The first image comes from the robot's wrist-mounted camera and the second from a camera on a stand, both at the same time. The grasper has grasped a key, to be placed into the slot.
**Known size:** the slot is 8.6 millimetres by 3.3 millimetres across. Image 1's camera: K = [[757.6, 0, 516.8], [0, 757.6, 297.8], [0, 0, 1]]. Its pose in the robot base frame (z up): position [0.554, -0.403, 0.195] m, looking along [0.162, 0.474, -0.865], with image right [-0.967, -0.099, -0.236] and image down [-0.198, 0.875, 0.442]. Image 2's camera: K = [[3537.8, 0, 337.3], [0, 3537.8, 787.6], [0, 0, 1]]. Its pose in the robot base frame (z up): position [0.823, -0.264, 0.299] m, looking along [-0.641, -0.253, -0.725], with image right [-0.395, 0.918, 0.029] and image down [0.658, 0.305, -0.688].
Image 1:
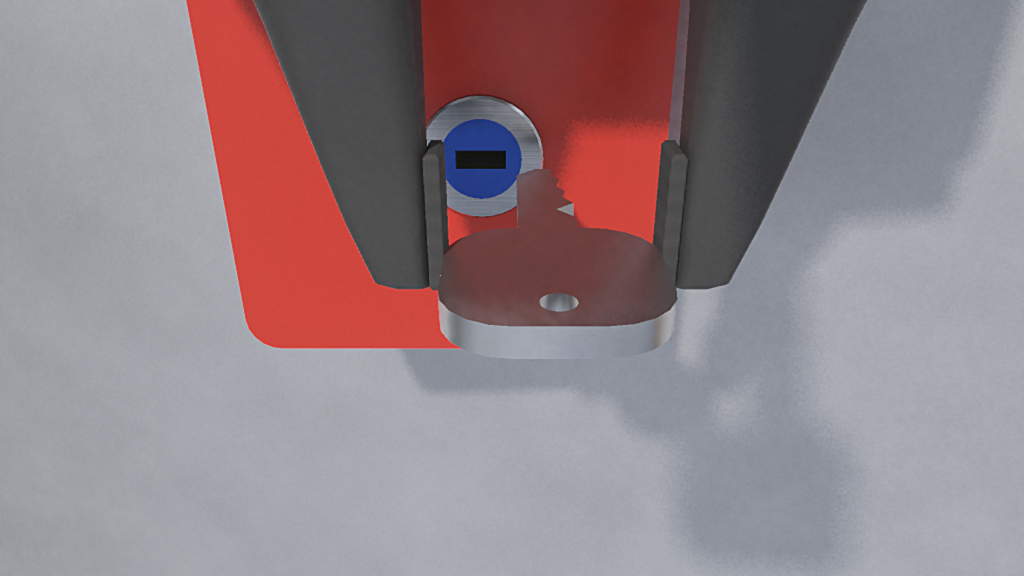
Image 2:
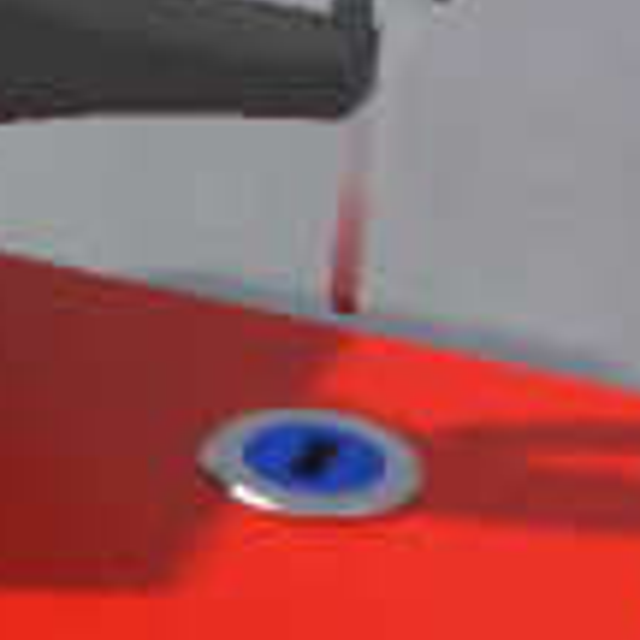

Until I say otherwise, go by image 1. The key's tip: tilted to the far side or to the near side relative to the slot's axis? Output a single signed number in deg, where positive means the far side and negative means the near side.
0
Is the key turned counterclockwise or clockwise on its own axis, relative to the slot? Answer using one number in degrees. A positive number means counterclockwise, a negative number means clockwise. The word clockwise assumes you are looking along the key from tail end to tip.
0
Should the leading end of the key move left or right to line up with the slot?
left
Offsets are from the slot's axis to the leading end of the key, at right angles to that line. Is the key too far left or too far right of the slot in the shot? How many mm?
Right, 10.1 mm
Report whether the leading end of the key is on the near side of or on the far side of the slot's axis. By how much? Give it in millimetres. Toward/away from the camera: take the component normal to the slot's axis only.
0.8 mm to the near side
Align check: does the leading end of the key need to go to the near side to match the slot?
no
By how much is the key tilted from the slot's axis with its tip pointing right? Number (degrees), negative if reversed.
0
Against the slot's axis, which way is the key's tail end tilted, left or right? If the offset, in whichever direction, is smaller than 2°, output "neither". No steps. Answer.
neither
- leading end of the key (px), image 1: [541, 177]
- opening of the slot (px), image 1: [480, 159]
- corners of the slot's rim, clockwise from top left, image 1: [455, 150], [505, 150], [506, 168], [455, 169]
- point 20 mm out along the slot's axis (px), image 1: [475, 199]
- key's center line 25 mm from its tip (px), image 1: [549, 239]
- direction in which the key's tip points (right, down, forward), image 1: [-0.01, -0.46, 0.89]
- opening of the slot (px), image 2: [314, 458]
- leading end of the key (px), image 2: [350, 309]
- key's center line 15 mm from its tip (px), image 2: [367, 166]
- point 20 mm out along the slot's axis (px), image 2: [335, 269]
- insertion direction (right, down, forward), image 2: [-0.10, 0.83, 0.55]
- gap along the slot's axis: 11.3 mm
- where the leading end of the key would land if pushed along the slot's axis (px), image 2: [338, 413]
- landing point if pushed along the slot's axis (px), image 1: [539, 156]
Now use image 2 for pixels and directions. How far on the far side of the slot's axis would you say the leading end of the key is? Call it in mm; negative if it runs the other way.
9.9
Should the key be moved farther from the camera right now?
No
